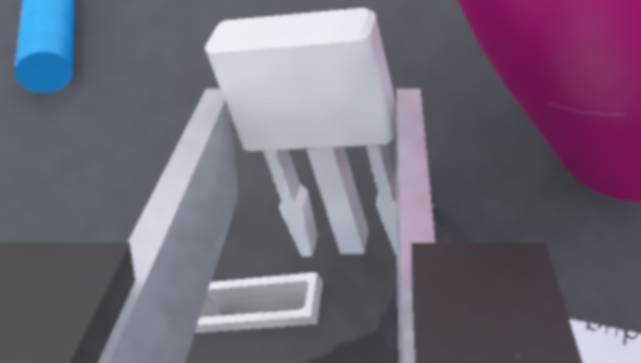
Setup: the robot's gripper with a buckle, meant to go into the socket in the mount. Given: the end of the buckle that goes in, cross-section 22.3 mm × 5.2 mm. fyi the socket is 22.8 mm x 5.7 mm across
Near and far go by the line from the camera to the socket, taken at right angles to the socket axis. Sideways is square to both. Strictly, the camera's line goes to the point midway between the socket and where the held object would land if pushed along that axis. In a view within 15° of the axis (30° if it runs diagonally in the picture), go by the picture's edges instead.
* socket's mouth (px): [250, 299]
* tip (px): [355, 244]
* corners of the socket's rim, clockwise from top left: [200, 289], [309, 279], [304, 309], [192, 318]
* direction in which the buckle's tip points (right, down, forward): [0.19, 0.84, 0.51]
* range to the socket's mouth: 15.2 cm
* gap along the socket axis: 1.9 mm
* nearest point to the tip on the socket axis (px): [246, 294]
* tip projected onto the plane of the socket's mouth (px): [358, 249]
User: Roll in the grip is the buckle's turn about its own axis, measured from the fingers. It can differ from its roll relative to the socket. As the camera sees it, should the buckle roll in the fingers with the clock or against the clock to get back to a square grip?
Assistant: against the clock
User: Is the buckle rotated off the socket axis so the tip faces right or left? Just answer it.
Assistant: left
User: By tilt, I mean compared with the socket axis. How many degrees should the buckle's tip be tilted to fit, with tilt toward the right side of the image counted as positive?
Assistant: 11°
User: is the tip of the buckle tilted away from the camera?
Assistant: no
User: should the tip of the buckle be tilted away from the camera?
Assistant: yes
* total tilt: 12°
